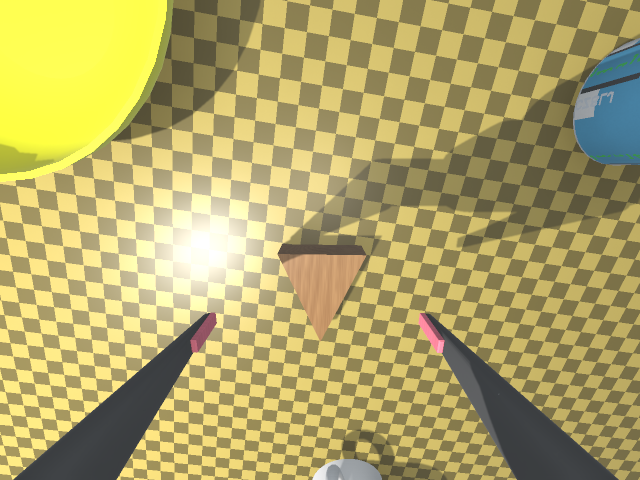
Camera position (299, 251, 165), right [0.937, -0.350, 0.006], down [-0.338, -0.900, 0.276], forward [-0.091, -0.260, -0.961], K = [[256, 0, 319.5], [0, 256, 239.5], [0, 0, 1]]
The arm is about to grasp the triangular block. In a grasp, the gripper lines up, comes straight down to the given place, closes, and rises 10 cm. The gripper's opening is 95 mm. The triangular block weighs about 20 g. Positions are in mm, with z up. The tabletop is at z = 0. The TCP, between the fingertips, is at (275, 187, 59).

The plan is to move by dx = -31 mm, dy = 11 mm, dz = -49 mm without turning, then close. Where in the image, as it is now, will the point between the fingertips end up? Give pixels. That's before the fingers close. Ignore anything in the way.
(268, 275)

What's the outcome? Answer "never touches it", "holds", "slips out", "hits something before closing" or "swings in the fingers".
hits something before closing

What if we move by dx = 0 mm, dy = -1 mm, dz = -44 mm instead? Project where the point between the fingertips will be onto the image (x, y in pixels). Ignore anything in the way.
(318, 279)
